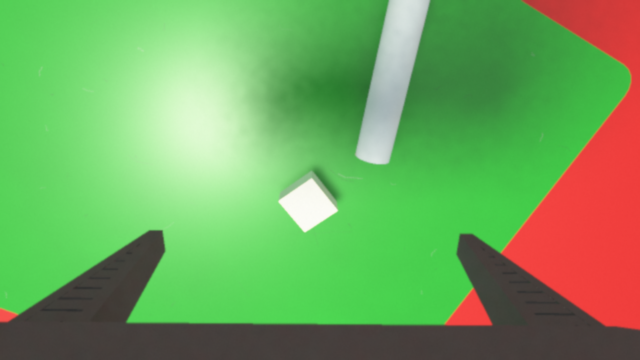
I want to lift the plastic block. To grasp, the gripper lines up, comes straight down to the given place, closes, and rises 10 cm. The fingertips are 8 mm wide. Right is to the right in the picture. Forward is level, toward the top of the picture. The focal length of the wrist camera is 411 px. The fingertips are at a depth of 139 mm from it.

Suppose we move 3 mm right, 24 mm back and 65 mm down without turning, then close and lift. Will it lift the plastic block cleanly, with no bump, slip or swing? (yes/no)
no

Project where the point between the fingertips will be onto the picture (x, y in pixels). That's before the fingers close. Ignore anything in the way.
[319, 217]
